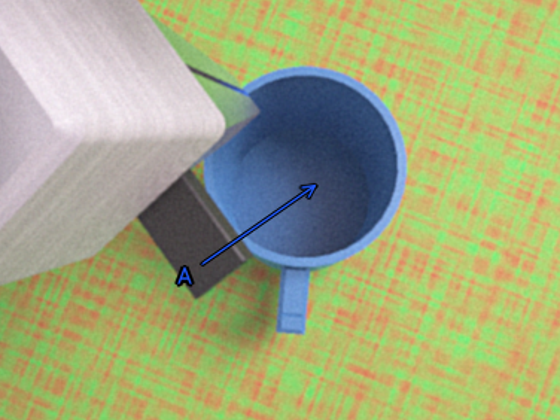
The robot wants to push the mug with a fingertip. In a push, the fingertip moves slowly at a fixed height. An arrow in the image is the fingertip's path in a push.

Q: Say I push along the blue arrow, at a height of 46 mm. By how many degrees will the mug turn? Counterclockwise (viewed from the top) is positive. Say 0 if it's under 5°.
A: 0

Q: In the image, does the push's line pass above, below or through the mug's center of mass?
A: Through it

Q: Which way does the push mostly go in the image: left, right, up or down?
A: right

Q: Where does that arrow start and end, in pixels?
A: From (202, 263) to (314, 185)
